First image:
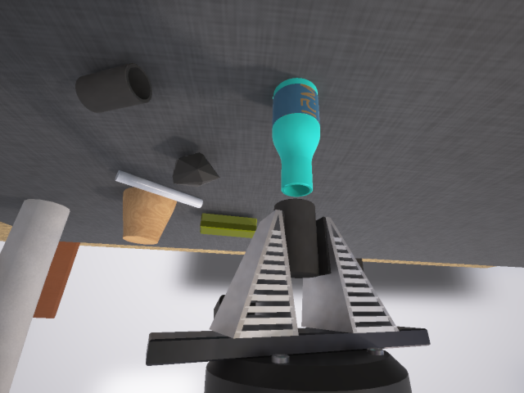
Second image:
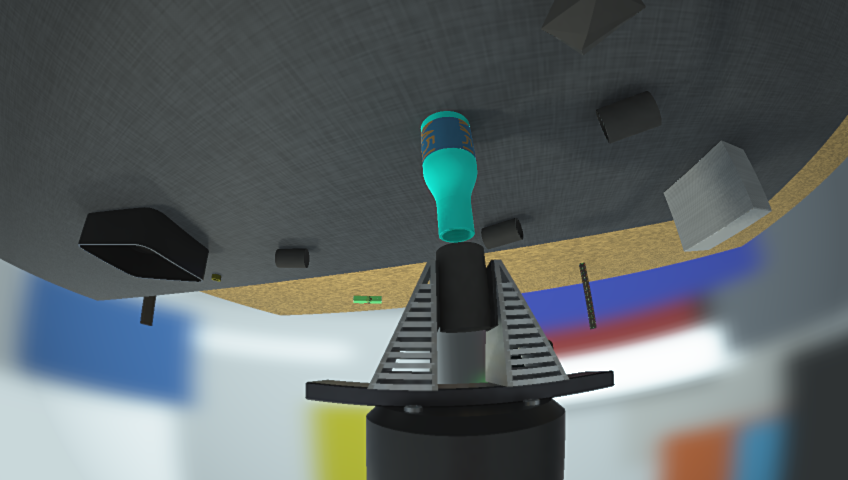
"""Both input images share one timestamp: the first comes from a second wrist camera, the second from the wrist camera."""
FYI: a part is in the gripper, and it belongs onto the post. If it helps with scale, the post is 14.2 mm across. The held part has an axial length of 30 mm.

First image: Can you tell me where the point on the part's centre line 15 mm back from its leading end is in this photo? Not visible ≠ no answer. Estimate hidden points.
x=295, y=239
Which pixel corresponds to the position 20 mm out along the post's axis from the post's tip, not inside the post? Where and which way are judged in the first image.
x=297, y=233
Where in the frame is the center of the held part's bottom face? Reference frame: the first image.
x=294, y=206
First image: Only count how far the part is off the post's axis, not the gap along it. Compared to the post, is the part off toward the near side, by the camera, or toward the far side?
Toward the far side, 1.7 mm.
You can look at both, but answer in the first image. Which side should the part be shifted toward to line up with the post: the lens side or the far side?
the lens side
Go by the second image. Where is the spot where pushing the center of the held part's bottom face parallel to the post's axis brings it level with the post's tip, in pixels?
x=458, y=233
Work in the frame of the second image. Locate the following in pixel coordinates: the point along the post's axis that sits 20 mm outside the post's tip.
x=461, y=285
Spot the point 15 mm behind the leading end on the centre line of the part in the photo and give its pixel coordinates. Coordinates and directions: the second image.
x=463, y=289
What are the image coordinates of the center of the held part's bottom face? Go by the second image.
x=459, y=250
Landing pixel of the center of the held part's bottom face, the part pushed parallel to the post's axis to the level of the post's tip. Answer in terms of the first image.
x=294, y=192
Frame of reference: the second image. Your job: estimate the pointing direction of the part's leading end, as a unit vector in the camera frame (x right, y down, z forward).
[-0.04, -0.92, 0.39]
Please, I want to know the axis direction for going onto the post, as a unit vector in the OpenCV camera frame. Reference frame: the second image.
[-0.04, -0.92, 0.40]
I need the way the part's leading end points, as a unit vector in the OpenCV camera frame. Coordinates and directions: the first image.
[0.03, -0.91, 0.42]
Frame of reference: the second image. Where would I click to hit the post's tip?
x=456, y=235
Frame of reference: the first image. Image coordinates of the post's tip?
x=296, y=190
